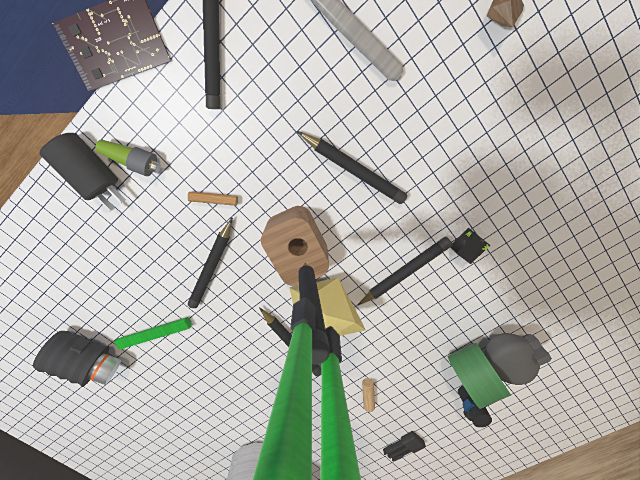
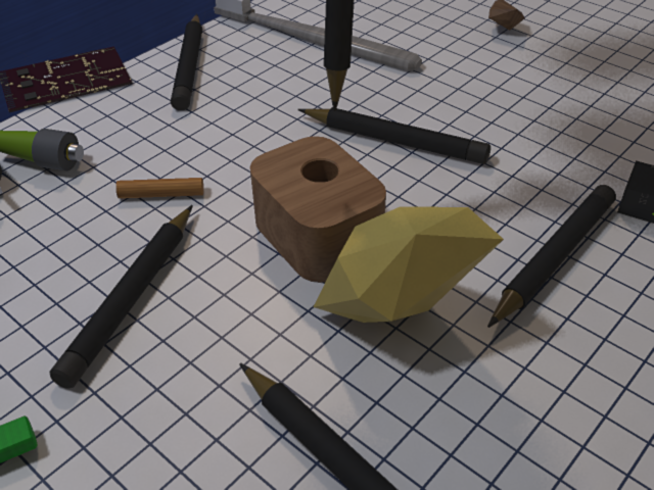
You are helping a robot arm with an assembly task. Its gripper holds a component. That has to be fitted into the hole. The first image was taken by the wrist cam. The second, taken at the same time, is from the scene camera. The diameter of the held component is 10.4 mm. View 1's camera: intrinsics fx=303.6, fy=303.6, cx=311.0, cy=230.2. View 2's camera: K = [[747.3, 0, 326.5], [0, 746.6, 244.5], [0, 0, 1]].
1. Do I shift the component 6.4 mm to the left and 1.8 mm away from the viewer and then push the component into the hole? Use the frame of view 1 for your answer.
No. Tilt the component's rear end 3° to the left and 10° away from the viewer, pivoting on its leading end. Then make that move, and push it straight in.
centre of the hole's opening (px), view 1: (298, 247)
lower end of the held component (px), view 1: (305, 263)
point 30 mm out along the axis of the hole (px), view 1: (295, 266)
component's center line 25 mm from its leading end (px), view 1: (306, 276)
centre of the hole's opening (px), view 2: (320, 170)
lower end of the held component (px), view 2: (334, 110)
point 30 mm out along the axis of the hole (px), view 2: (318, 109)
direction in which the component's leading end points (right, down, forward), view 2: [-0.04, 0.83, 0.55]
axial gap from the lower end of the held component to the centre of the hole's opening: 28.0 mm
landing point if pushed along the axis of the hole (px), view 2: (335, 166)
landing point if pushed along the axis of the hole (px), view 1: (306, 246)
